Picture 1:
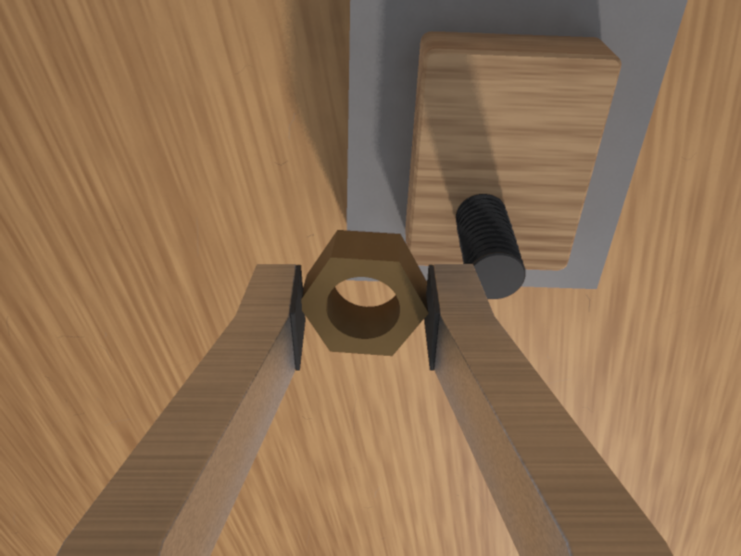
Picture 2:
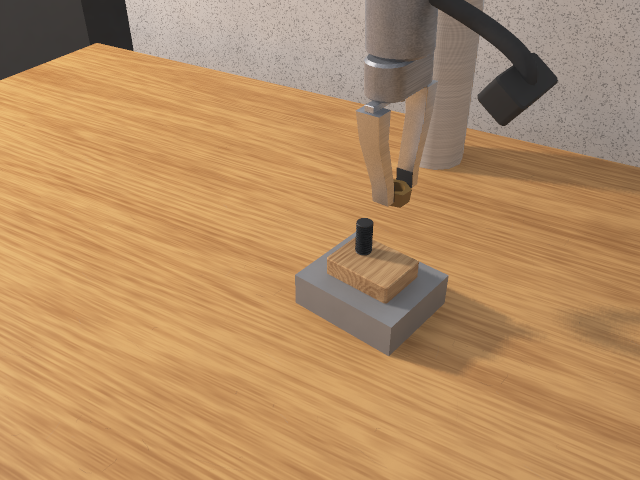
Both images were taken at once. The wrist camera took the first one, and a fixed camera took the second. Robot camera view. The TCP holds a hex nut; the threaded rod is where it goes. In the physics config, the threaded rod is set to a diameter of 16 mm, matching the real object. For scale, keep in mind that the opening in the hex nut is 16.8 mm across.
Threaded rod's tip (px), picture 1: [496, 277]
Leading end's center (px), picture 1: [367, 277]
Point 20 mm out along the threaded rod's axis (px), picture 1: [509, 327]
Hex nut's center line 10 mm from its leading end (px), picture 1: [364, 300]
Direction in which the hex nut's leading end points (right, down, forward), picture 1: [0.07, -0.51, 0.86]
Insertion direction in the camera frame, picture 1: [0.02, -0.59, 0.81]
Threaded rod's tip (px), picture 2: [364, 222]
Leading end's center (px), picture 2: [393, 199]
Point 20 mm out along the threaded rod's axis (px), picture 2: [365, 203]
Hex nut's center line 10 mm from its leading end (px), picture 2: [395, 190]
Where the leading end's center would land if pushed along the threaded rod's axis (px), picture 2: [392, 209]
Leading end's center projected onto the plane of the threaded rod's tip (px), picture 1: [367, 253]
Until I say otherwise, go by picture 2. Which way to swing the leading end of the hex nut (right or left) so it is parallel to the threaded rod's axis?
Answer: Right
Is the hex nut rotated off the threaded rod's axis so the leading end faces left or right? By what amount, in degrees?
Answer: Left, 6°
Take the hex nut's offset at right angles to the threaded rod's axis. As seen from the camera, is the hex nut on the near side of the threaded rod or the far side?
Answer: far
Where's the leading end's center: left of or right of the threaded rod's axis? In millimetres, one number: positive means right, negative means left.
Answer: 24.6
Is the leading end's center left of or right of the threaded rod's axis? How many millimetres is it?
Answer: Right, 24.6 mm
